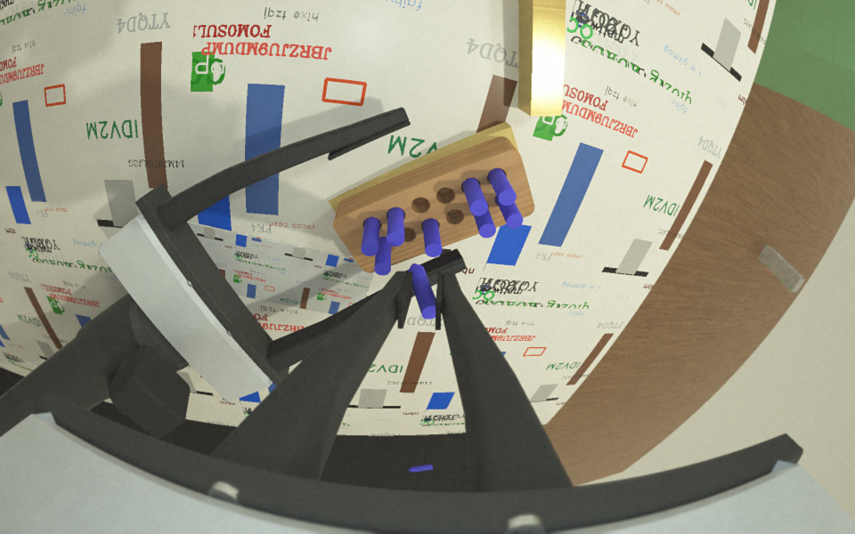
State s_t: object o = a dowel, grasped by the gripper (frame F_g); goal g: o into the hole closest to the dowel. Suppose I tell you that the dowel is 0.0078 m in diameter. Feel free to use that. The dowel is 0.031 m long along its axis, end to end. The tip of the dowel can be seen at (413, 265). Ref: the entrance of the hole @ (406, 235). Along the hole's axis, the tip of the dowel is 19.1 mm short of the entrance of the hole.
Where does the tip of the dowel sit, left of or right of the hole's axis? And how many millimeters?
2.7 mm right
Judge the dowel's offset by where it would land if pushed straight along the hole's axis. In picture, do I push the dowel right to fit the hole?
No
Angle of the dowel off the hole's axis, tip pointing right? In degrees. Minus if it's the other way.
-11
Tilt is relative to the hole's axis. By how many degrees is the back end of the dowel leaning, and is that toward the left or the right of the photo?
11°, toward the right.
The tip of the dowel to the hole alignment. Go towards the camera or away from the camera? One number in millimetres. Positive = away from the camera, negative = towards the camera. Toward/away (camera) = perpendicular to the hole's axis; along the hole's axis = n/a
-3.7
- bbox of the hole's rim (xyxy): [397, 228, 415, 242]
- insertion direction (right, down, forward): [-0.07, -0.64, 0.77]
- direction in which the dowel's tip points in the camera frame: [-0.25, -0.61, 0.75]
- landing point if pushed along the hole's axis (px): (412, 241)
